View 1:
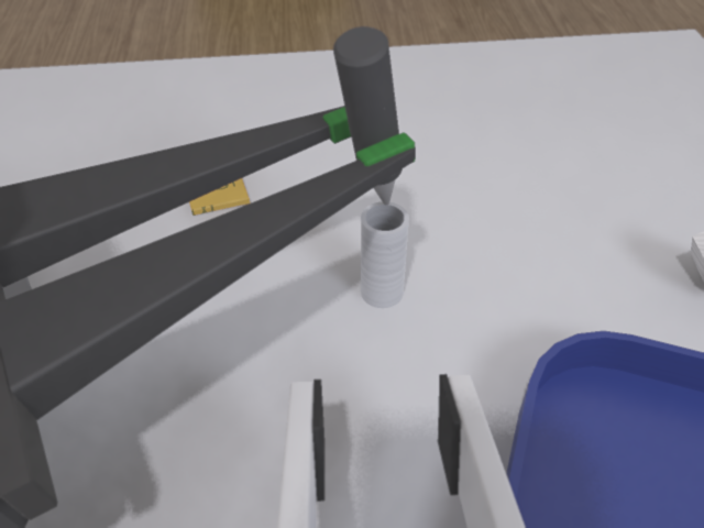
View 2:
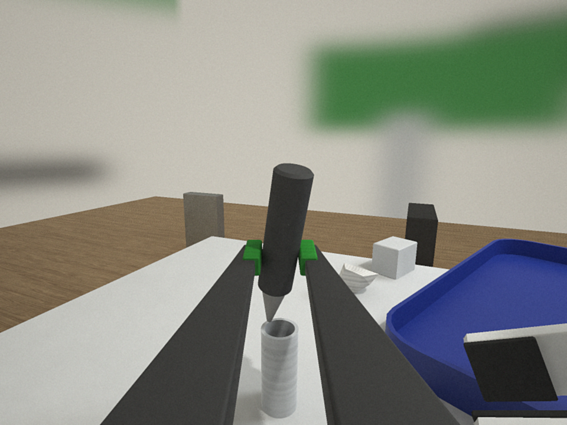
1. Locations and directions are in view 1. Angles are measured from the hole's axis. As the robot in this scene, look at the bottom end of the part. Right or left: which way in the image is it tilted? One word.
right
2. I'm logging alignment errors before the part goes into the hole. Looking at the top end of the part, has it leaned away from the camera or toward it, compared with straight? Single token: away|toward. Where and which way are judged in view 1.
toward
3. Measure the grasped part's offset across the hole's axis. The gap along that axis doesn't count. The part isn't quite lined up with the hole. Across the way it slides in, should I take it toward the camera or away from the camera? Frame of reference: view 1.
toward
